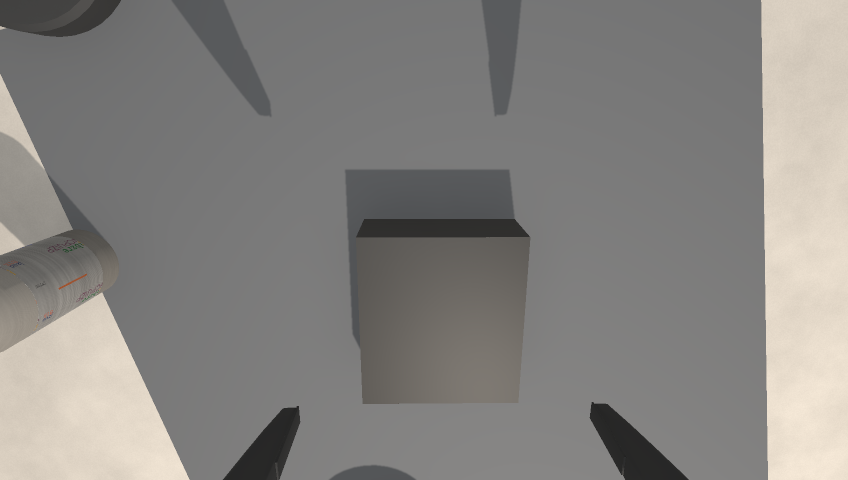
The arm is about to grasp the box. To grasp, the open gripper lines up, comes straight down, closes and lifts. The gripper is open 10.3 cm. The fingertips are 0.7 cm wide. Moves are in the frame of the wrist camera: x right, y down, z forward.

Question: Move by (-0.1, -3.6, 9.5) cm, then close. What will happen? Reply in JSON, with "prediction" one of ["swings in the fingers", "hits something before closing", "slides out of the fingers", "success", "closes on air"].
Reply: {"prediction": "success"}
